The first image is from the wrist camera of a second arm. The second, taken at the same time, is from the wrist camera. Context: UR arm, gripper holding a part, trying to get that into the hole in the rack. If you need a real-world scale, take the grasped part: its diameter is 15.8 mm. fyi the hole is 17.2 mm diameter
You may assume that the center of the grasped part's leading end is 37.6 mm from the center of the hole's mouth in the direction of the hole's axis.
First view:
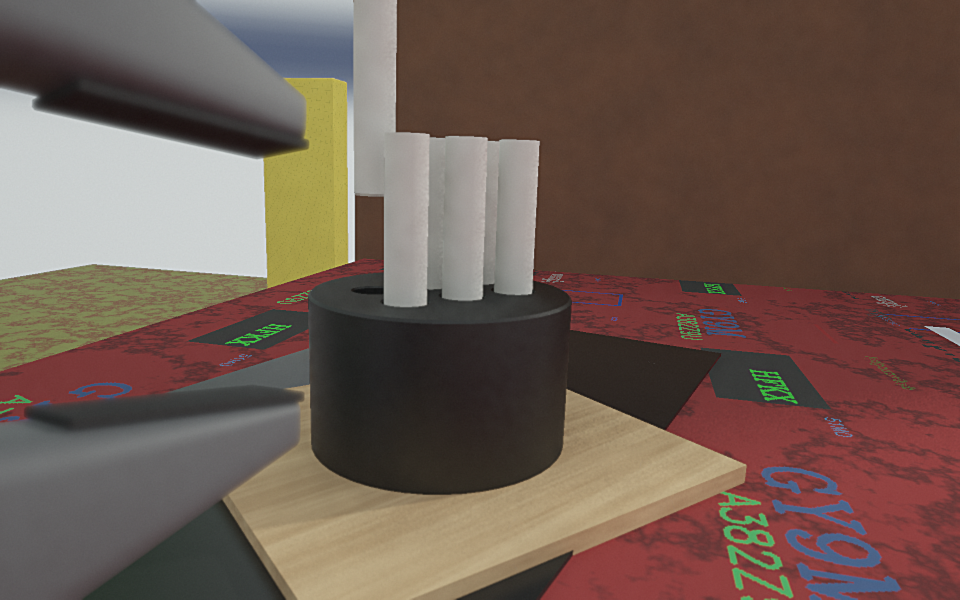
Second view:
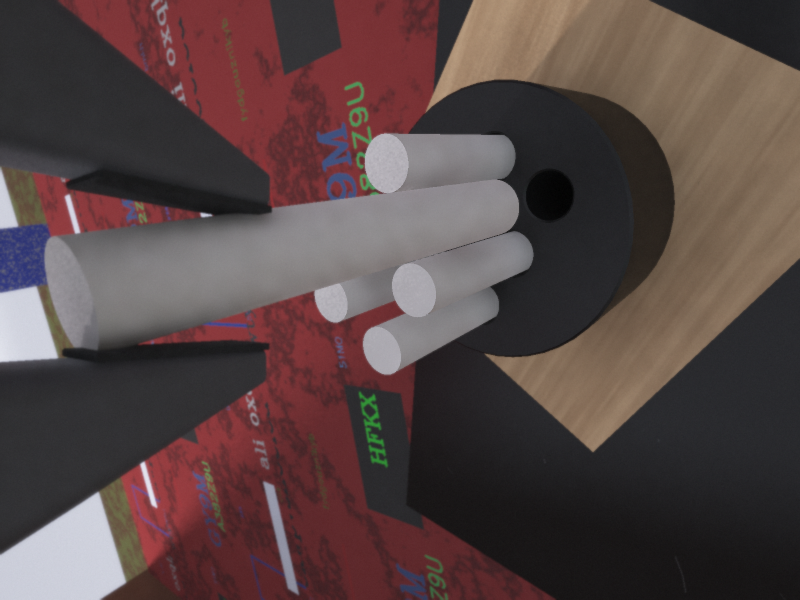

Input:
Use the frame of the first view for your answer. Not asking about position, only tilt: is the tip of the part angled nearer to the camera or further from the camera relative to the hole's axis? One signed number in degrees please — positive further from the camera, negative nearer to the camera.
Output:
0
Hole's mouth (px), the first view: [374, 290]
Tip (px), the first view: [374, 195]
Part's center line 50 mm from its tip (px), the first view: [374, 61]
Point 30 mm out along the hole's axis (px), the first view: [374, 215]
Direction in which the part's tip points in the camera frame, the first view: [-0.04, 0.98, 0.20]
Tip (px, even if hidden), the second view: [495, 207]
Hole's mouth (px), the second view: [547, 196]
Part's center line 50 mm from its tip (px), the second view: [383, 231]
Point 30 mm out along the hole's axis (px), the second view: [507, 204]
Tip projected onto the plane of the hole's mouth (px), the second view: [547, 196]
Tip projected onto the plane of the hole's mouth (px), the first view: [374, 290]
